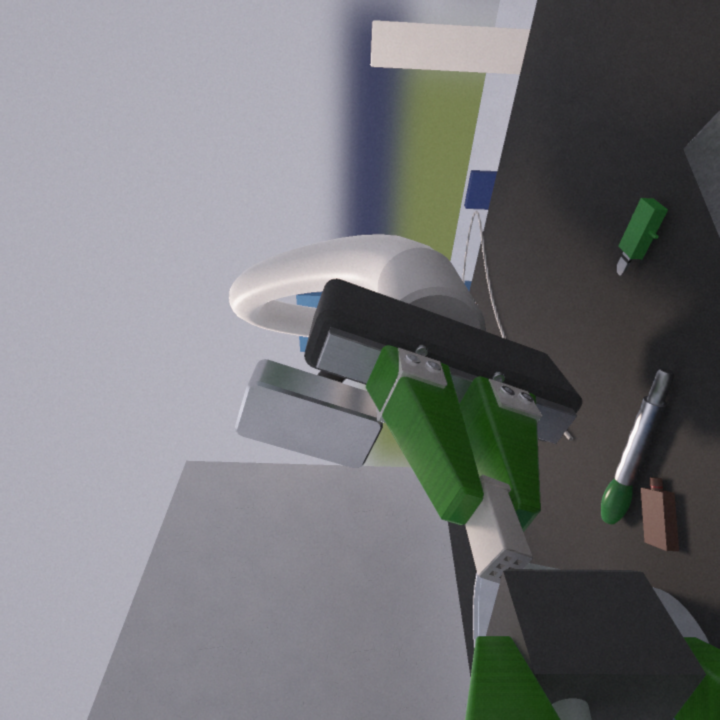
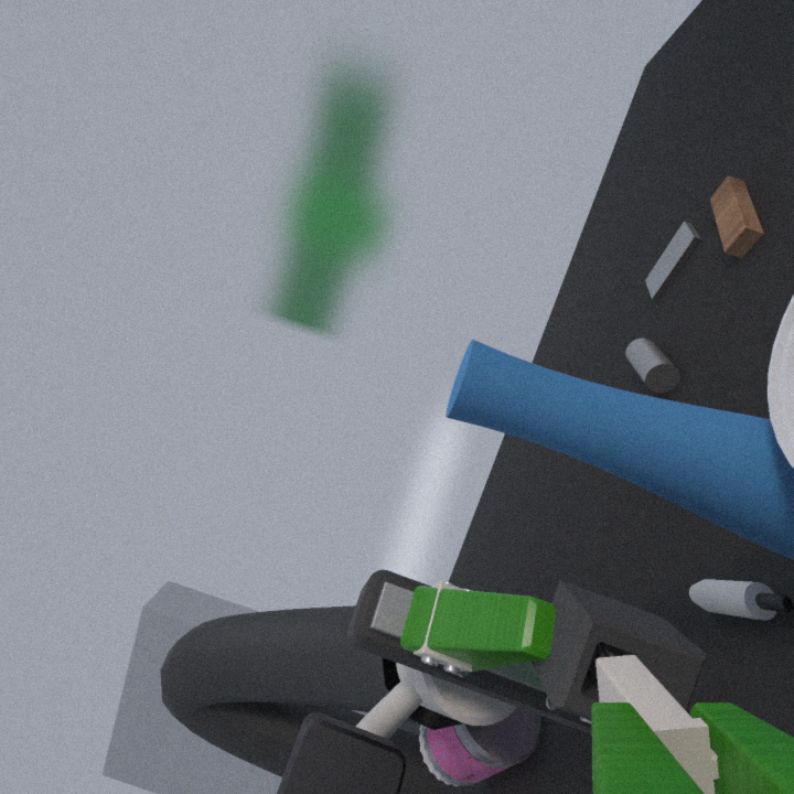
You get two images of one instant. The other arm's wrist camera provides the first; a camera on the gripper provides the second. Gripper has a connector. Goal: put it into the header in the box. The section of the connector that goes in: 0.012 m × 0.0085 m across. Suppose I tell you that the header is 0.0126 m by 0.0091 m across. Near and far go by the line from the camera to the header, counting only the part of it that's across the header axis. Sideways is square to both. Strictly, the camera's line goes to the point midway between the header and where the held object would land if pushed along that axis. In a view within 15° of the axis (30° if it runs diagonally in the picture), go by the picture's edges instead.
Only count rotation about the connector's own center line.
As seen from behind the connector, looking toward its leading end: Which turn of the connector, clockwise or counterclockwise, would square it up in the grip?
clockwise
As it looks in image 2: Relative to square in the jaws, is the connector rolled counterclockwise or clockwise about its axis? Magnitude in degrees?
counterclockwise, 5°
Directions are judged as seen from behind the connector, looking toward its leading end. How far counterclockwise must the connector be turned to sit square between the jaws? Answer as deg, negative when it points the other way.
-5
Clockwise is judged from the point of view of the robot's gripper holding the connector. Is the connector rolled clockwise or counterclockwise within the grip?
counterclockwise
